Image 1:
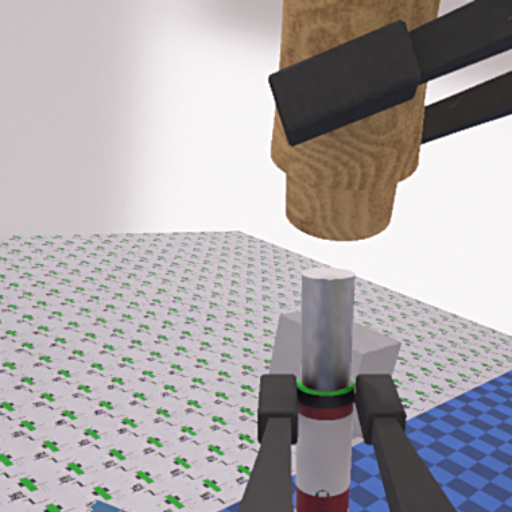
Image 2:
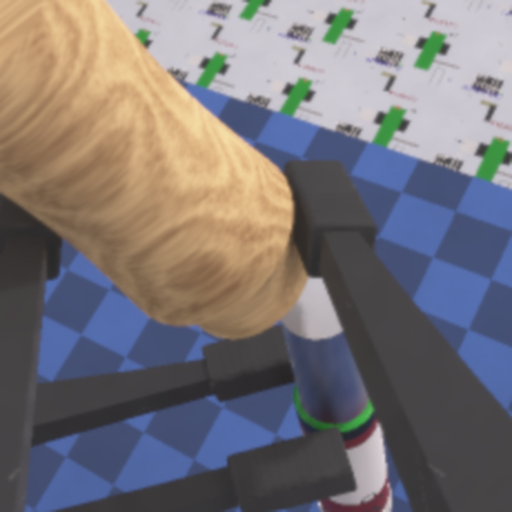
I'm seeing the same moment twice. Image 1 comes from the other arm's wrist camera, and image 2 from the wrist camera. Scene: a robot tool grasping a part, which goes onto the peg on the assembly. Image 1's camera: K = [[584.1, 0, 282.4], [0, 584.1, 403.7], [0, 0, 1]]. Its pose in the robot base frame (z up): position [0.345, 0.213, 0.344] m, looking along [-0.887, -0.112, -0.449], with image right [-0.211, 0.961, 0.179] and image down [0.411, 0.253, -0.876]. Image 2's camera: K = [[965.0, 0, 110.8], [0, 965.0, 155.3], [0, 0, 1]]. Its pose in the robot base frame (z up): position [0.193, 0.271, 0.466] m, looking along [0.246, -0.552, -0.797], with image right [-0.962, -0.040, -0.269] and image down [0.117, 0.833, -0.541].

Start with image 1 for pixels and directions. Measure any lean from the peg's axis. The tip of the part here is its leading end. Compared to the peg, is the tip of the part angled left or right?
Left.
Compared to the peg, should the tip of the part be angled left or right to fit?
Right.
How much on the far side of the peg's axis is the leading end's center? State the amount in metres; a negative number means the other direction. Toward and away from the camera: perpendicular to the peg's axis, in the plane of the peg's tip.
-0.0100
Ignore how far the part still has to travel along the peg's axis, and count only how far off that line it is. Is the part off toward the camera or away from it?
toward
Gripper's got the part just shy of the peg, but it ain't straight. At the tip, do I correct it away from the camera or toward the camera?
Toward
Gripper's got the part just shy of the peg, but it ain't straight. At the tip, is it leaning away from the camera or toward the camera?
Away
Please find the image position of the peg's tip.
x=328, y=273
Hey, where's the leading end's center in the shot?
x=337, y=214
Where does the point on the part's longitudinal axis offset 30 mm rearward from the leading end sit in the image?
x=354, y=61
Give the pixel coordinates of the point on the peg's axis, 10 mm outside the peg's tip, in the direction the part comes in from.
x=329, y=231
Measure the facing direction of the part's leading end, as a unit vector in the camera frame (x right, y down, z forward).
[-0.03, 0.69, 0.73]
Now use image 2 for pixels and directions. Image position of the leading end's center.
x=247, y=272
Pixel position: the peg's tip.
x=317, y=306
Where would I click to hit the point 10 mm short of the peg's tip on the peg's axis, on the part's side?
x=310, y=271
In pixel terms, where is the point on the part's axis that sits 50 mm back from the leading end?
x=52, y=101
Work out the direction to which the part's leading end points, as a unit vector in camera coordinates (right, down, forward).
[0.59, 0.52, 0.62]
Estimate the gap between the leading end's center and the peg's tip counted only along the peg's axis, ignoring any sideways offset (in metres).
0.0151 m
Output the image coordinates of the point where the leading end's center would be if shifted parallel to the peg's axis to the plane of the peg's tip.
x=261, y=325
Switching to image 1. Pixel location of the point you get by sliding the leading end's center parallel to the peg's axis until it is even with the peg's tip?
x=335, y=282
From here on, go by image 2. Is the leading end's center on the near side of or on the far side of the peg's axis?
Near side
